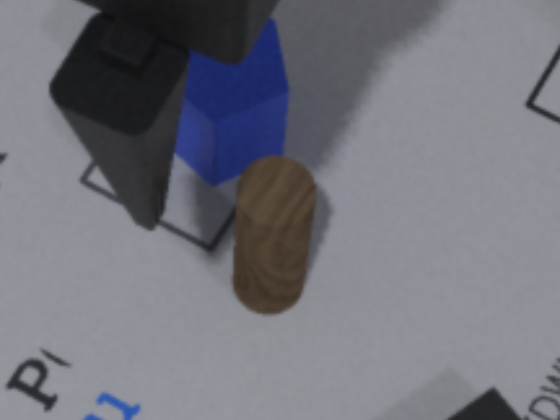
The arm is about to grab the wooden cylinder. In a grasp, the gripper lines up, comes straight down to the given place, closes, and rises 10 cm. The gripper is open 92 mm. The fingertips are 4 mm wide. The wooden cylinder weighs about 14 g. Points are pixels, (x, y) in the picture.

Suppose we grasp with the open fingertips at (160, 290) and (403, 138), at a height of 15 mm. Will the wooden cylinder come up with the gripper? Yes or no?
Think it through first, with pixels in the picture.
Way in: clear.
The fingers overlap it by 46 mm from their tips.
They only catch its edge, so the first finger pushes it aside.
Answer: No
